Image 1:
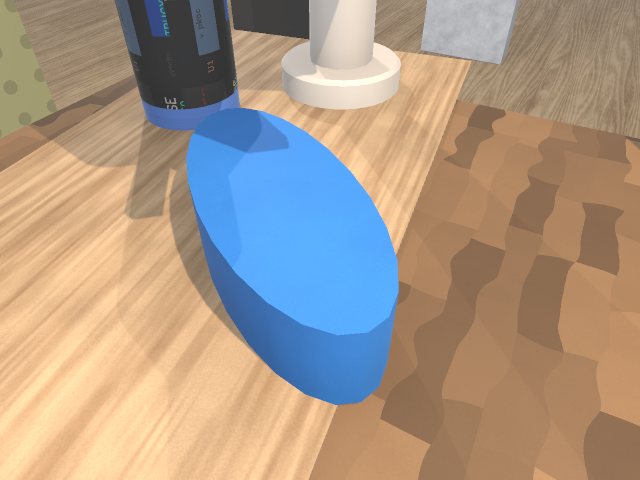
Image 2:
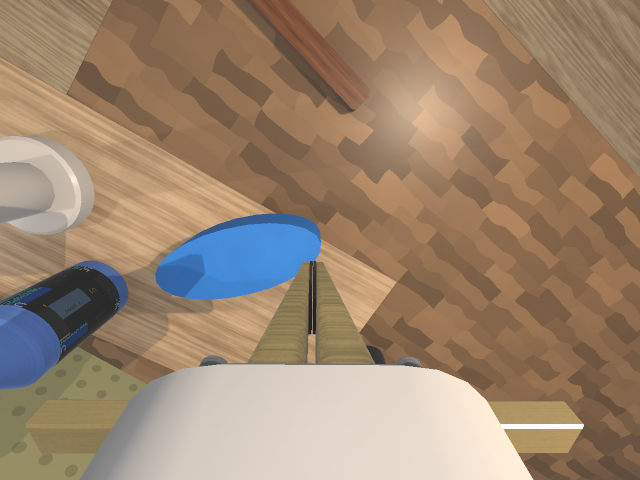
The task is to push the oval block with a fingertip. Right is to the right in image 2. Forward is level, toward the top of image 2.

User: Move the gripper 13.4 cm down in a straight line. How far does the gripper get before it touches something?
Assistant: All the way
